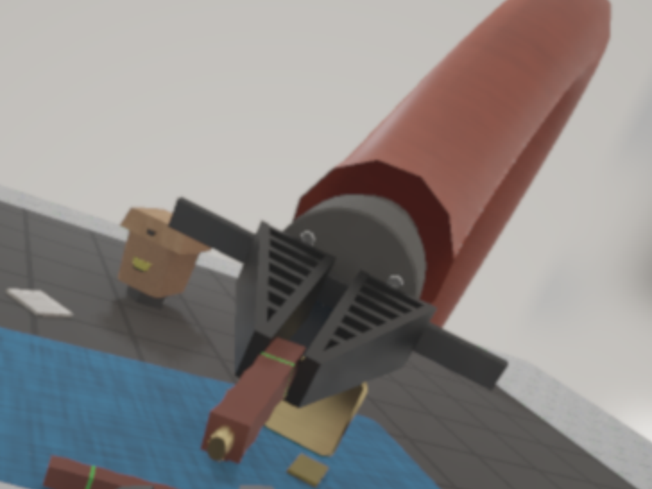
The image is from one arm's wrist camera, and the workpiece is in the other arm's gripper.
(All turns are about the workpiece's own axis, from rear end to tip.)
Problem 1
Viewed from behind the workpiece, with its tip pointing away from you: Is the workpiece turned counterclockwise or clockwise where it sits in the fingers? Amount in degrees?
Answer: clockwise, 8°
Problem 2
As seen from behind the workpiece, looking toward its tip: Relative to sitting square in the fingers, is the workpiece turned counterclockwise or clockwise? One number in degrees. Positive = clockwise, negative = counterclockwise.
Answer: 8
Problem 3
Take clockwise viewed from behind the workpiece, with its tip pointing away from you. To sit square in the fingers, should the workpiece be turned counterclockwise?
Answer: yes
